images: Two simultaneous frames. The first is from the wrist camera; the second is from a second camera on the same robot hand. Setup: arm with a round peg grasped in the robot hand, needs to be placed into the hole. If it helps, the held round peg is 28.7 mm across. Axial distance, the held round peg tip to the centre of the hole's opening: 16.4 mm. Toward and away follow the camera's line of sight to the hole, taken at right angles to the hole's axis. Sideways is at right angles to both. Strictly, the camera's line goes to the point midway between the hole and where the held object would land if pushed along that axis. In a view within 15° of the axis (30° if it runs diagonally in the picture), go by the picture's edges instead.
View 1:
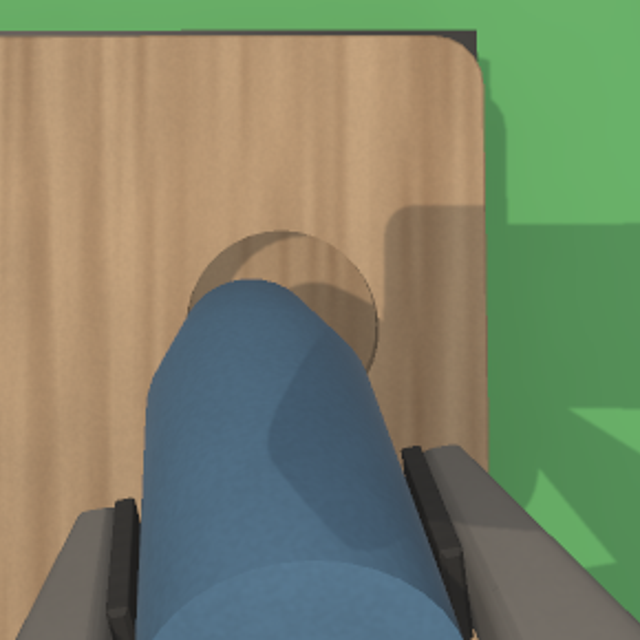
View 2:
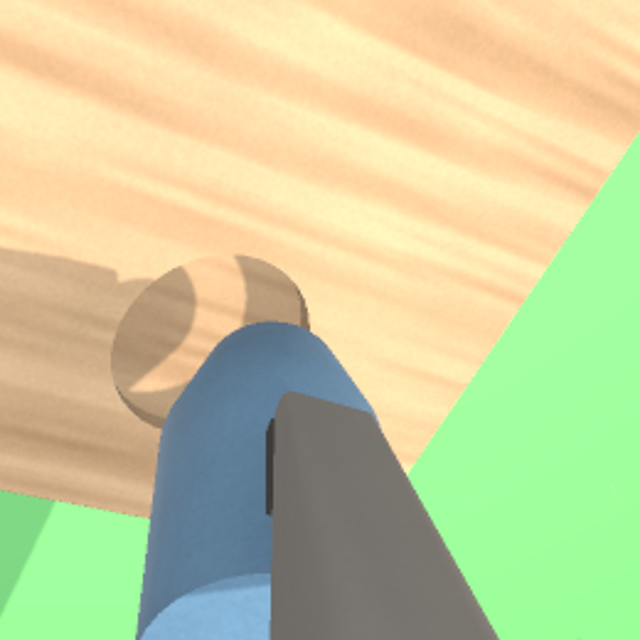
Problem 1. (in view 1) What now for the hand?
Swing the round peg's tail end 5° to the left and 20° toward the top of the picture, pivoting on its tip. Move the round peg 5.2 mm to the right and 1.1 mm toward the bottom of the picture. Then guide it straight in.
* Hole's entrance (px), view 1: [281, 327]
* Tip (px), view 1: [248, 339]
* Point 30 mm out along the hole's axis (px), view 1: [288, 369]
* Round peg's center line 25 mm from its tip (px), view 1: [265, 450]
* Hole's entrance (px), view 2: [212, 349]
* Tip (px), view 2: [271, 384]
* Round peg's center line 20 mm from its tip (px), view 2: [271, 467]
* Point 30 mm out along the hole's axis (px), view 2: [281, 472]
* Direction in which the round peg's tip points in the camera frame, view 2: [0.00, -0.65, 0.76]
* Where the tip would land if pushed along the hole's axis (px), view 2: [234, 321]
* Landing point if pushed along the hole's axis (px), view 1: [249, 320]
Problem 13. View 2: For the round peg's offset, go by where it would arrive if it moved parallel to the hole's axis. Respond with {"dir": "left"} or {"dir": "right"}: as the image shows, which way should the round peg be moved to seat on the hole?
{"dir": "left"}
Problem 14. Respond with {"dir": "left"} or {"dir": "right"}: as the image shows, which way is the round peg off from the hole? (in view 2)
{"dir": "right"}
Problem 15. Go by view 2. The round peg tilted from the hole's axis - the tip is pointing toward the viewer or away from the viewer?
Away
